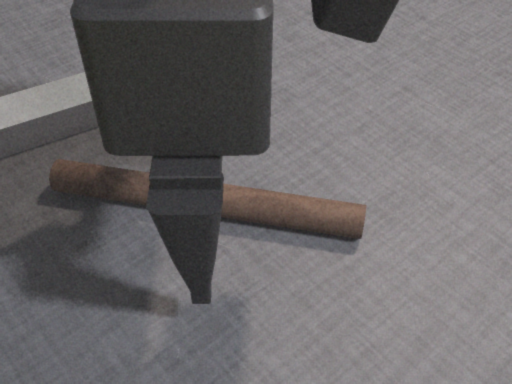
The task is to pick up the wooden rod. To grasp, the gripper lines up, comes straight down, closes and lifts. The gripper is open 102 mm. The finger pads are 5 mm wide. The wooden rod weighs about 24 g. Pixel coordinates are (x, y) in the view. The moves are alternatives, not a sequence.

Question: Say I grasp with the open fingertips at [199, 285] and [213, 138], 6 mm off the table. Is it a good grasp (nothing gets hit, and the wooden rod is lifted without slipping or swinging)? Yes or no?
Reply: Yes

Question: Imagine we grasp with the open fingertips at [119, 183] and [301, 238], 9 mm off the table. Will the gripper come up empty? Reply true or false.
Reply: true

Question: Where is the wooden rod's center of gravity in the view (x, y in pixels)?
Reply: [205, 197]

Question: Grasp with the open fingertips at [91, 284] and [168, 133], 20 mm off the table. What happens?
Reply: The fingers miss it, and close on air.

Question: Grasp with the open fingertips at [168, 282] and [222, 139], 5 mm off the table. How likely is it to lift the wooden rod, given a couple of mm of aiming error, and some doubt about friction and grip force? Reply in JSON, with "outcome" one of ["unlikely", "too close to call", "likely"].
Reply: {"outcome": "likely"}
